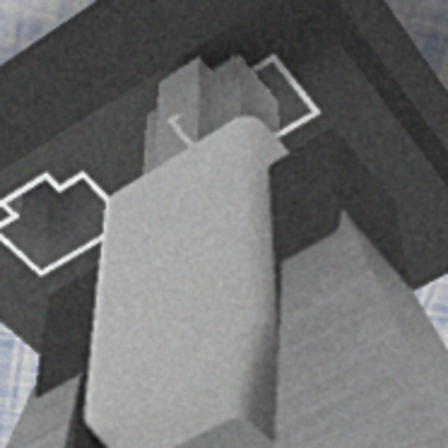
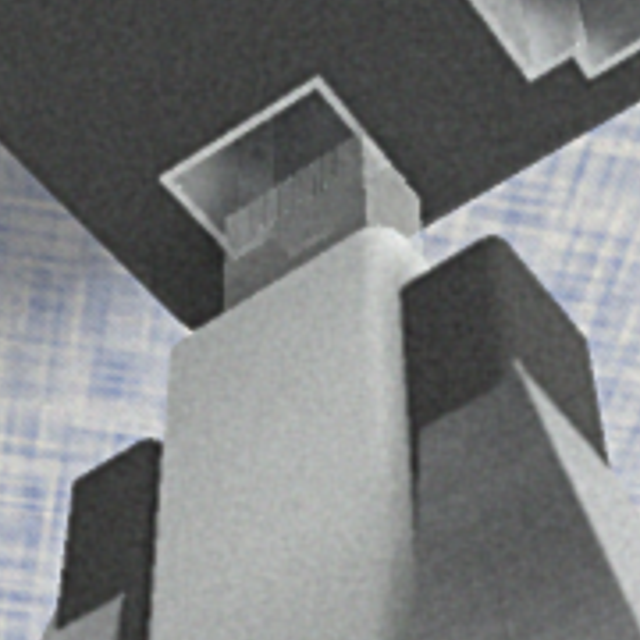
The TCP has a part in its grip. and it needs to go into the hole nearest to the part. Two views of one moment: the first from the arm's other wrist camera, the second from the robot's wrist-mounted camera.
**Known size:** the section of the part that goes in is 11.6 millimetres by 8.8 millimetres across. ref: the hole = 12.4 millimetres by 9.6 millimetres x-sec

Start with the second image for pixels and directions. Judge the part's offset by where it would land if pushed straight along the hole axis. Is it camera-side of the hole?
No.
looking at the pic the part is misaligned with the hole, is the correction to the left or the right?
to the left
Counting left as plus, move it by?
3.2 mm
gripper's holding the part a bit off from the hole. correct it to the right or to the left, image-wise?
to the left
